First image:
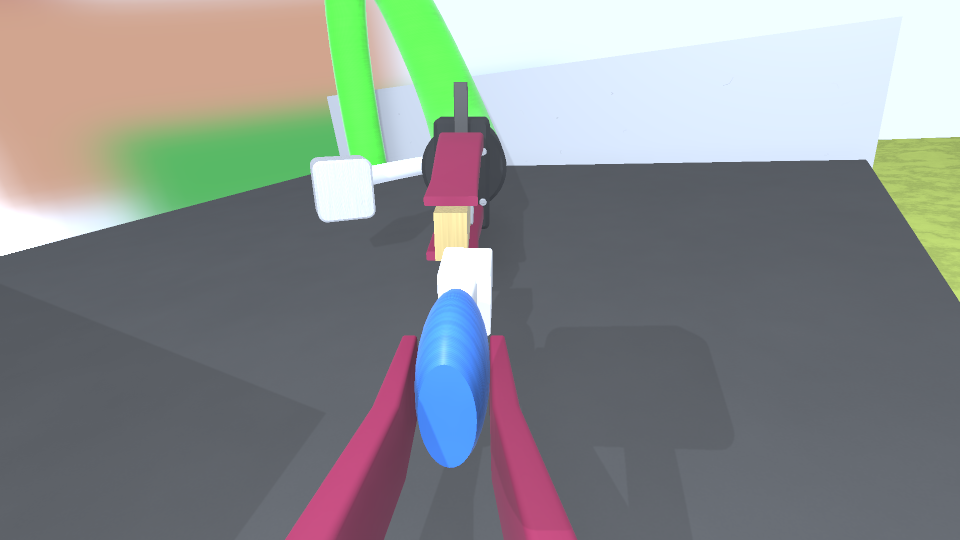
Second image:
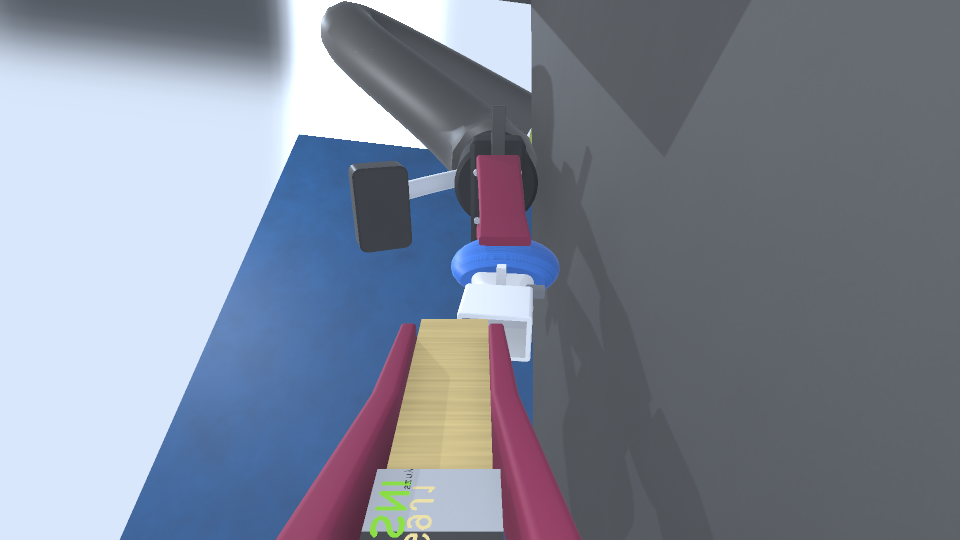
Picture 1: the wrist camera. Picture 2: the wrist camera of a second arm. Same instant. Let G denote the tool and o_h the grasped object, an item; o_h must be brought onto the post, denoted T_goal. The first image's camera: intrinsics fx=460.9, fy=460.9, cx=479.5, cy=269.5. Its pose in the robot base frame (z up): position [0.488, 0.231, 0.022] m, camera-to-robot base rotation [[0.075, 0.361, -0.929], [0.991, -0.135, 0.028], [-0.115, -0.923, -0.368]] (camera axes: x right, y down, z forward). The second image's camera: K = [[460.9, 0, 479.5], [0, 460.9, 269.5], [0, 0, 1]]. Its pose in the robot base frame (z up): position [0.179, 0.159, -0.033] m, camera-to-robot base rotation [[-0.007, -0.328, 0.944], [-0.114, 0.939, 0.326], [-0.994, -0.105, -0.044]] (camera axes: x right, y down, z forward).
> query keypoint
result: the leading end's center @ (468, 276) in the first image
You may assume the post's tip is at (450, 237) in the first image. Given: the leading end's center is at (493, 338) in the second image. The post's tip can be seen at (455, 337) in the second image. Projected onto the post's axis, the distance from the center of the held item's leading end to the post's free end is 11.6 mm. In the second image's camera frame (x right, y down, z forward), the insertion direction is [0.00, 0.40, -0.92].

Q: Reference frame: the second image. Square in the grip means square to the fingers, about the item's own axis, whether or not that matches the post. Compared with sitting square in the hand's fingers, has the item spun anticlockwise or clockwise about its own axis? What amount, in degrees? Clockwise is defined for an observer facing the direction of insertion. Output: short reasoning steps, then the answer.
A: Across its leading end, its midline runs from (457, 335) to (531, 340)
Square in the fingers, that would run from (457, 335) to (531, 340)
So it's rolled about 0°
=> 0 degrees

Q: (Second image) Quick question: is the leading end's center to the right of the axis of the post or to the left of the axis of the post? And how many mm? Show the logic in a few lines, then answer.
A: Leading end at (493, 338), post at (455, 337)
Gap along the axis ≈ 11.6 mm
Pushed straight on, it lands at (495, 357)
Its miss has a component of 40.1 px to the right
Scale that way ≈ 3.18 px/mm
Offset = 40.1 / 3.18 = 12.6 mm
=> 12.6 mm right

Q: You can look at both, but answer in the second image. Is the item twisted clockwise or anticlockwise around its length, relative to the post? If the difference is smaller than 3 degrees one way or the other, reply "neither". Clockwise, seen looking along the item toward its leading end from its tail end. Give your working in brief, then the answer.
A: Across its leading end, its midline runs from (457, 335) to (531, 340)
Matched to the post, that would run from (457, 335) to (531, 340)
So it's rolled about 0°
=> neither

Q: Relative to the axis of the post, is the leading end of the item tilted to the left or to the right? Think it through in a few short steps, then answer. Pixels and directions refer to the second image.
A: Leading end at (493, 338)
50 mm back along its center line: (504, 272)
If it were straight, that would be at (490, 277)
The difference has a component of 12.9 px to the right
At about 2.28 px/mm, that's 12.9 / 2.28 = 5.7 mm
Its tail end leans asin(5.7 / 50) = 7° that way, so its leading end points to the left
=> left

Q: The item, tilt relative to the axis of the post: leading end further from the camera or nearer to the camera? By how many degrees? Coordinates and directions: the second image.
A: 3 degrees further

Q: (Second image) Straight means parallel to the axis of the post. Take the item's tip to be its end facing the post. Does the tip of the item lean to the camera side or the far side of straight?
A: It leans to the far side, by 3°.

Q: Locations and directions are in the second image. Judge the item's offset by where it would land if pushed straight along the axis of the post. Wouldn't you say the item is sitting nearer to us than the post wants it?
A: No

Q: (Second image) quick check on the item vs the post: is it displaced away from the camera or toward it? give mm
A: away from the camera, 7.2 mm

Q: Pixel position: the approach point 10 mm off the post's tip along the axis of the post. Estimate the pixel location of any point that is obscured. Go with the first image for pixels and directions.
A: (449, 245)

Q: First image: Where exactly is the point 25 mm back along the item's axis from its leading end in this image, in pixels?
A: (463, 311)

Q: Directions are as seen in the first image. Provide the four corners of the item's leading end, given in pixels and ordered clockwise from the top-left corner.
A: (444, 247), (492, 247), (492, 304), (446, 303)

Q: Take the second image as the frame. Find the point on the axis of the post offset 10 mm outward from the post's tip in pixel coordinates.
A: (456, 321)

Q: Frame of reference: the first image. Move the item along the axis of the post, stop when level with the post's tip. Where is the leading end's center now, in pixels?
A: (469, 266)

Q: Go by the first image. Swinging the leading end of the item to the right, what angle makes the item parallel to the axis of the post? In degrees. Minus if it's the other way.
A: -2

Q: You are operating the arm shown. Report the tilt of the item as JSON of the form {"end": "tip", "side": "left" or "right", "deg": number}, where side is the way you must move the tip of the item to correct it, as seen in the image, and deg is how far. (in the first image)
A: {"end": "tip", "side": "left", "deg": 2}
